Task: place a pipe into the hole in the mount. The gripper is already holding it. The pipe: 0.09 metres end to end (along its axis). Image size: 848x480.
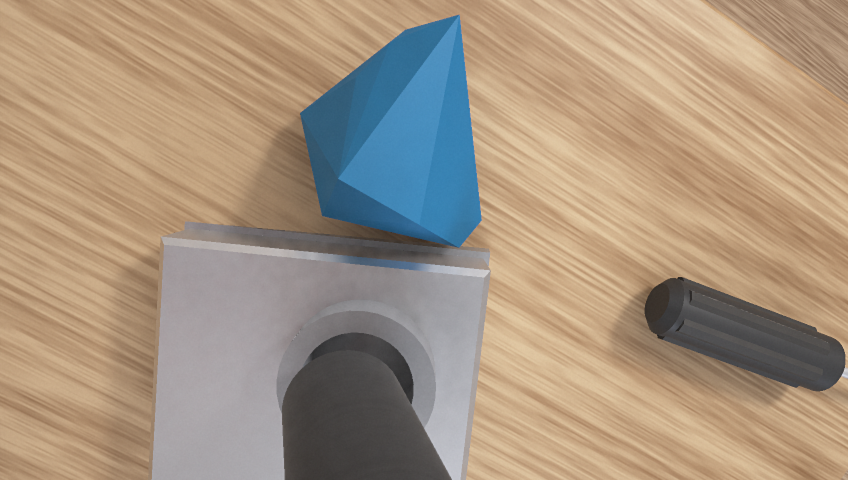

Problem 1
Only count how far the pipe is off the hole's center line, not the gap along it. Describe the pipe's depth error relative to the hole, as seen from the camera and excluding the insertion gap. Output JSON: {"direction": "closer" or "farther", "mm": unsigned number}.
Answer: {"direction": "farther", "mm": 2.2}
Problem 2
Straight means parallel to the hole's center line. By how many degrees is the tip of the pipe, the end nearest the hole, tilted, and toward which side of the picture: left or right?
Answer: 14° to the left
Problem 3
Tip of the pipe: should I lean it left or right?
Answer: Right.
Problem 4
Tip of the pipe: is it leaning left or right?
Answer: Left.
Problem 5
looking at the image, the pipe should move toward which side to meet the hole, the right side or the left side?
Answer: the right side
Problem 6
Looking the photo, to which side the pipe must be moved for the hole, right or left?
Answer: Right
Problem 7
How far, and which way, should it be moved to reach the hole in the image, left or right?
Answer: 1.5 mm right
